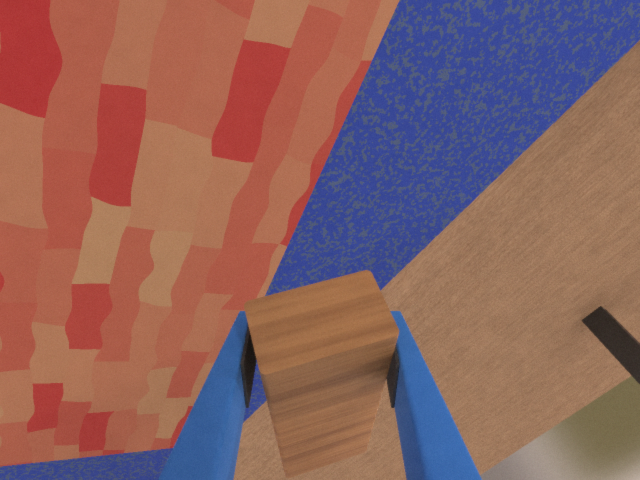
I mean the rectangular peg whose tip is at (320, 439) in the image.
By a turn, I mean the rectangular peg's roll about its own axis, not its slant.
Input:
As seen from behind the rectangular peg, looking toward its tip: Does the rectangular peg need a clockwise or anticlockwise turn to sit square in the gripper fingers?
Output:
clockwise
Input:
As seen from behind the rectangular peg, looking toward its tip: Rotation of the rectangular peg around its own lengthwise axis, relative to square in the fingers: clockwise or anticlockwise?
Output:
anticlockwise
